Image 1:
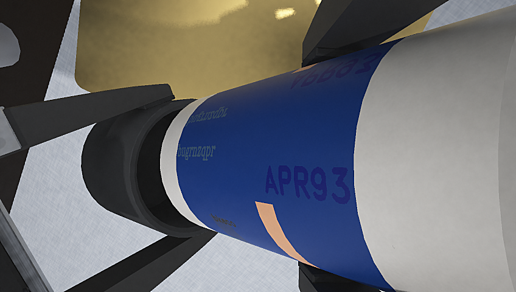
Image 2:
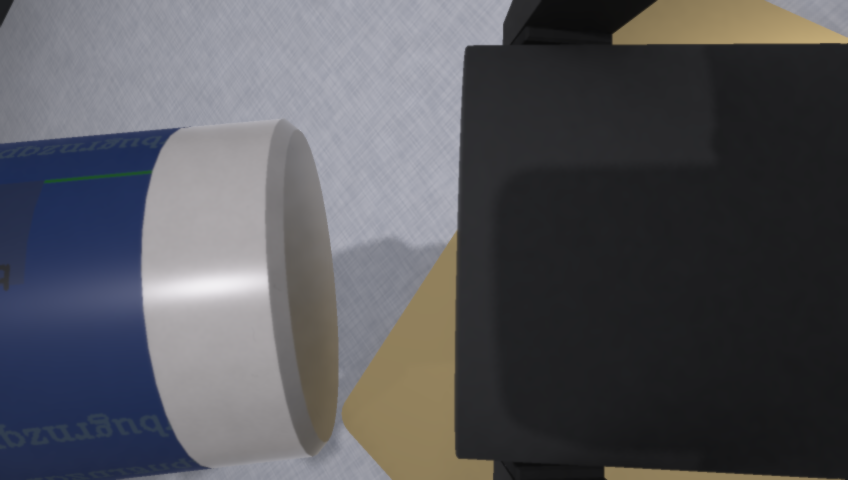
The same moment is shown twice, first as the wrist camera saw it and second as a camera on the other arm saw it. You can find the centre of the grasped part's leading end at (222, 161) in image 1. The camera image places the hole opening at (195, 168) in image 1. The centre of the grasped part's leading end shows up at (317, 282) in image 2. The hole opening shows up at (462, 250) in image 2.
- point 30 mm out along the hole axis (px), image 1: (234, 173)
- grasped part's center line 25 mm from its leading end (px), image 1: (254, 162)
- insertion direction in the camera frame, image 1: [-0.71, -0.04, 0.70]
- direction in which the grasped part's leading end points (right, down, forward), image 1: [-0.58, 0.02, 0.81]
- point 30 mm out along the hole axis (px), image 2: (299, 246)
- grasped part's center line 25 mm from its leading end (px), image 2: (177, 297)
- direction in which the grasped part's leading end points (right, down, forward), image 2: [0.99, -0.10, 0.04]
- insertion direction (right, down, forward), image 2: [1.00, 0.02, -0.08]
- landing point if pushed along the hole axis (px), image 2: (461, 287)
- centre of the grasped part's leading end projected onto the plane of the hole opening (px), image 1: (189, 157)

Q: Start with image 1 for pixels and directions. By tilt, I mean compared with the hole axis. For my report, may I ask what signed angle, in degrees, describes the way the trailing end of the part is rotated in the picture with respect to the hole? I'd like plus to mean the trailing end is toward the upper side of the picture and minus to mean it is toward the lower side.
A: +2°

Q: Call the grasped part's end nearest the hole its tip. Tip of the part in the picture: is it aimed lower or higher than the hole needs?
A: lower

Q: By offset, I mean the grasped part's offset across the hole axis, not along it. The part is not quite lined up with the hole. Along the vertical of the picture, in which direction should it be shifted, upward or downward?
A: Downward

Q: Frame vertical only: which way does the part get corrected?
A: Toward the bottom

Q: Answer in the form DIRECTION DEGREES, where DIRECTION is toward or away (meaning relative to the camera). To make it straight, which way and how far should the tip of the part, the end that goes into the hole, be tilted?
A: toward 10

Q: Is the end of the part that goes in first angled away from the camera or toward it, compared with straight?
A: away

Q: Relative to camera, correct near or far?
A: Far

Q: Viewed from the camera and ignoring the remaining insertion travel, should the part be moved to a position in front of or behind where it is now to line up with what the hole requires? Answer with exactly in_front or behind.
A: behind

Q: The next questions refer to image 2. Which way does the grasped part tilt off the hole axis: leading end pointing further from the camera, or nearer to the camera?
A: further

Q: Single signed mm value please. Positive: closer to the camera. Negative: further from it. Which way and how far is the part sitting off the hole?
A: 1.2

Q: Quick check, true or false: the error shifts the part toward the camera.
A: True
